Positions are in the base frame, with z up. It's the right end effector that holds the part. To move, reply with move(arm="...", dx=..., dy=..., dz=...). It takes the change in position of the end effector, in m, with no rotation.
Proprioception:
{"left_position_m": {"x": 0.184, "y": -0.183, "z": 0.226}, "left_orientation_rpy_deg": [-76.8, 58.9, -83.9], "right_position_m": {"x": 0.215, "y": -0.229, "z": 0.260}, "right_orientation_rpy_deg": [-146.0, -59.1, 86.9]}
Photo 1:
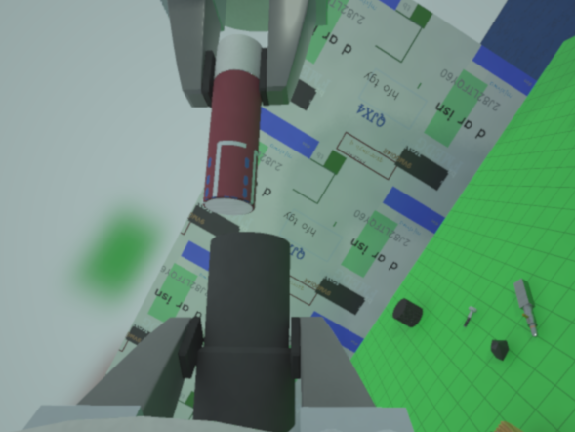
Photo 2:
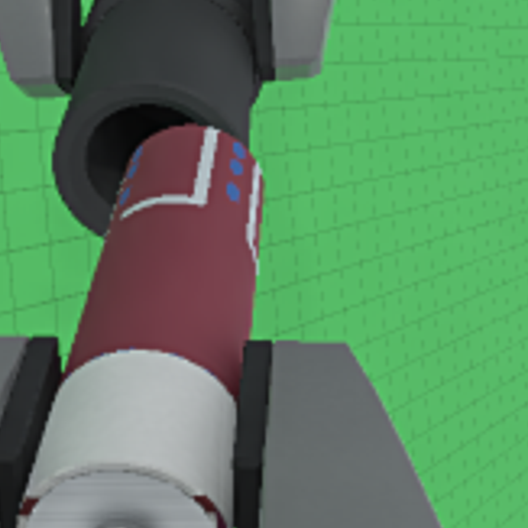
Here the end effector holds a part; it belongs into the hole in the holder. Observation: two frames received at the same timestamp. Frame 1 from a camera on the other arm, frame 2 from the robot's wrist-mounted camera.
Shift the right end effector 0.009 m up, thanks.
move(arm="right", dx=0.000, dy=0.000, dz=0.009)
